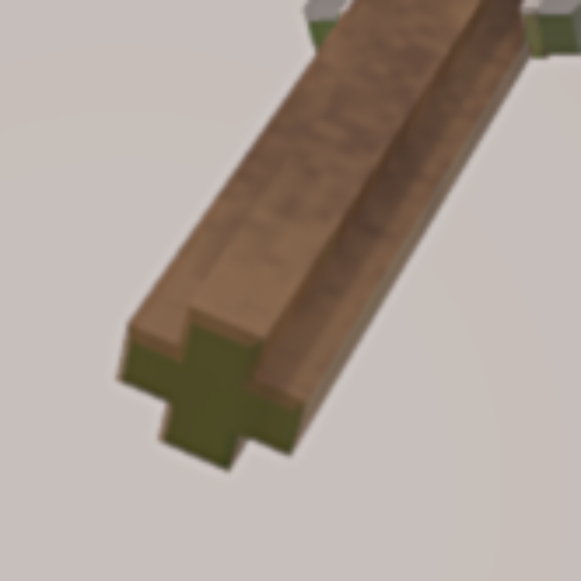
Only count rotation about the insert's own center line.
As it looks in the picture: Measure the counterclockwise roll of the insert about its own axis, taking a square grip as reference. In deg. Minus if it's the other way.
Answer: -27
